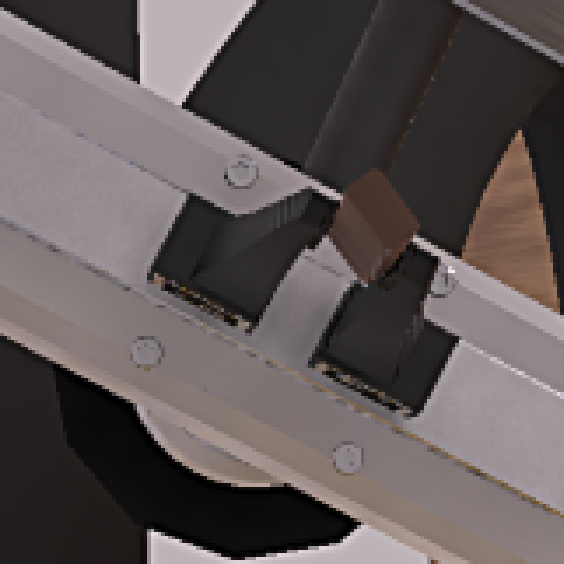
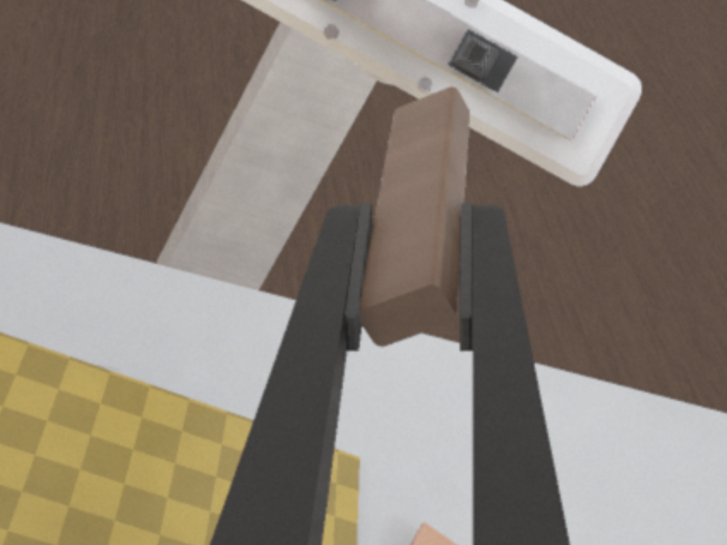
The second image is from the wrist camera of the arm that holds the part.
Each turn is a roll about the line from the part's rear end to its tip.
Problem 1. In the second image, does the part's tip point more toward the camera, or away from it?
away
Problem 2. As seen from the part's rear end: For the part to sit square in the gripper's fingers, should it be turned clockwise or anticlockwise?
clockwise
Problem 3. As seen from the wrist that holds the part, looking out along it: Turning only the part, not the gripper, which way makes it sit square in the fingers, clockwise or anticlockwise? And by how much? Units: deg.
26 deg clockwise
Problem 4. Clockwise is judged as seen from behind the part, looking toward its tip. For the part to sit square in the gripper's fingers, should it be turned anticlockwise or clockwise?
clockwise
